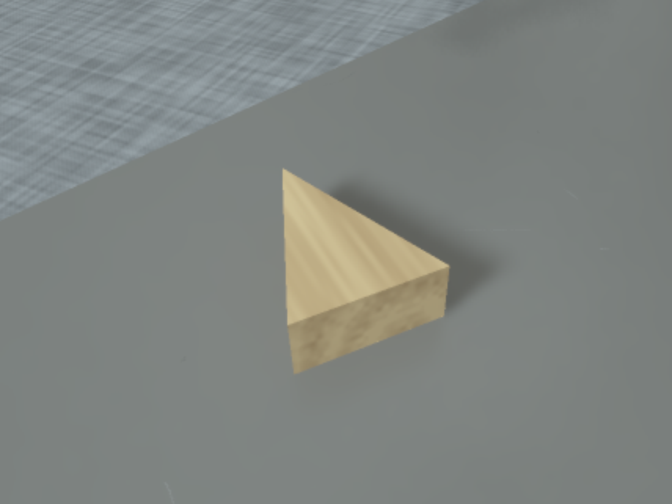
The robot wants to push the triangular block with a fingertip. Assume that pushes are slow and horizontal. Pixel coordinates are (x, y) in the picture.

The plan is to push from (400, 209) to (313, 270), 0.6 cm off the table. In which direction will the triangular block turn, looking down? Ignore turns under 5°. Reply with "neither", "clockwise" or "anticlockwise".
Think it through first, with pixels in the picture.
In the picture, it goes mostly left.
The center of mass is at (339, 272). Projected to the push's height, it's at (339, 281).
The push's line passes above the center of mass.
Pushing left, above the center of mass, turns it counterclockwise.
Answer: anticlockwise
